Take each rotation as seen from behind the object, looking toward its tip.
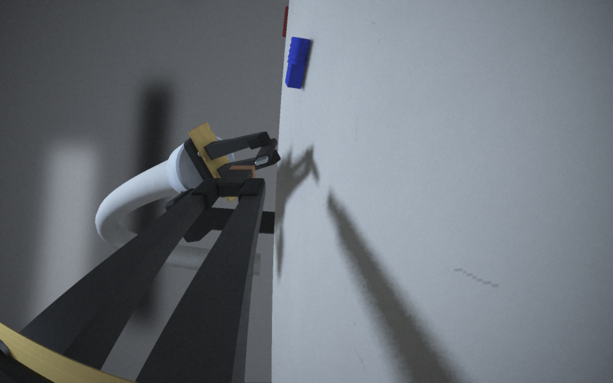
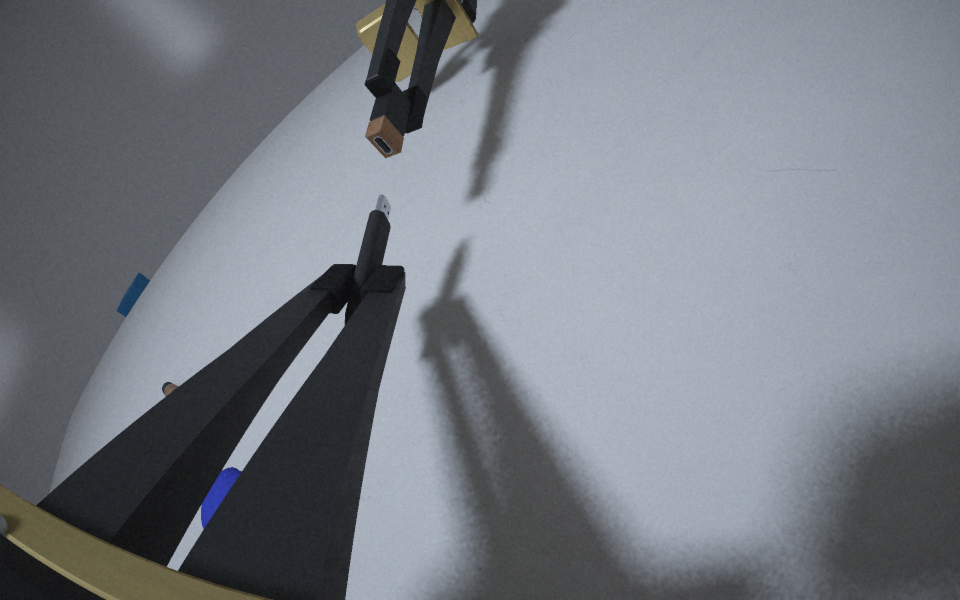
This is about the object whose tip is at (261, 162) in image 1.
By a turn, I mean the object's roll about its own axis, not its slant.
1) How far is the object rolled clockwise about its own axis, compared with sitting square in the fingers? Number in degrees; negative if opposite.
-7
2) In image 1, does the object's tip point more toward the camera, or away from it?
toward
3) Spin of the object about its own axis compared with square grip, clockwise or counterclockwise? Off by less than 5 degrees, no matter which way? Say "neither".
counterclockwise
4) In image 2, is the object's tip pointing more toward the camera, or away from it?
away
